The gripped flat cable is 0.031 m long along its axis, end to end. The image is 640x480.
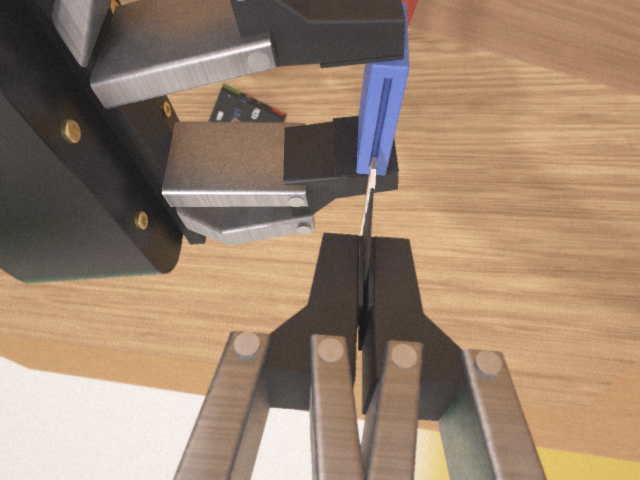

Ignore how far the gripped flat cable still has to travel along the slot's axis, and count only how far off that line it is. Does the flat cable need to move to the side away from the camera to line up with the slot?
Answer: No

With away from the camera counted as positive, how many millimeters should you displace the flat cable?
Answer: -17 mm

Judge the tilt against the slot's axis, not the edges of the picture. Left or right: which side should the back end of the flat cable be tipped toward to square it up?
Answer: Right

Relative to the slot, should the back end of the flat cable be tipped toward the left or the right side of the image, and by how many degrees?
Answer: Toward the right side, 2 degrees

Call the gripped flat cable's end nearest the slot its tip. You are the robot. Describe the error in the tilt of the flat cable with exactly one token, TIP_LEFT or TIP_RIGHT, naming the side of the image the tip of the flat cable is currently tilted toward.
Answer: TIP_RIGHT

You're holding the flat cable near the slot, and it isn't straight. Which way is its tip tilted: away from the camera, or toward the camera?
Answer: away

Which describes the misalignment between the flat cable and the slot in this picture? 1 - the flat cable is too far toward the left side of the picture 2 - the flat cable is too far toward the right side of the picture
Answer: 1
